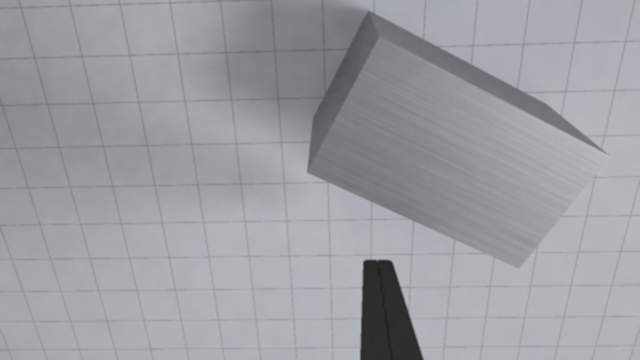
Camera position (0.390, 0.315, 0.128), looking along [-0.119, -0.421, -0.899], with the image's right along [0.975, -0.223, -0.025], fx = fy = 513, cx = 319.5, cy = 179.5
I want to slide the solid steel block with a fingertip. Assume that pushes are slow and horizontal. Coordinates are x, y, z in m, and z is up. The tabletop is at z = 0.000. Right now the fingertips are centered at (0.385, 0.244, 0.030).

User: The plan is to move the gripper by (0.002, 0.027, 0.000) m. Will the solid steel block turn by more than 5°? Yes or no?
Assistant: Yes
